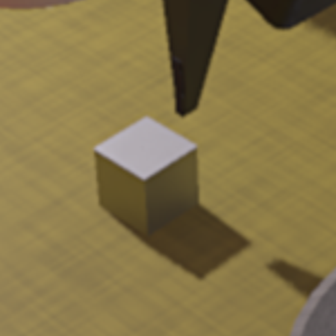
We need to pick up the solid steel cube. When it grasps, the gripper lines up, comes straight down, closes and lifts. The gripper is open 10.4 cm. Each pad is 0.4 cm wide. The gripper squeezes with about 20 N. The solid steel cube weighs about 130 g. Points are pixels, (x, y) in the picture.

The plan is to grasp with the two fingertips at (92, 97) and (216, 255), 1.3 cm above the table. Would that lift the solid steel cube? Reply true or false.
true
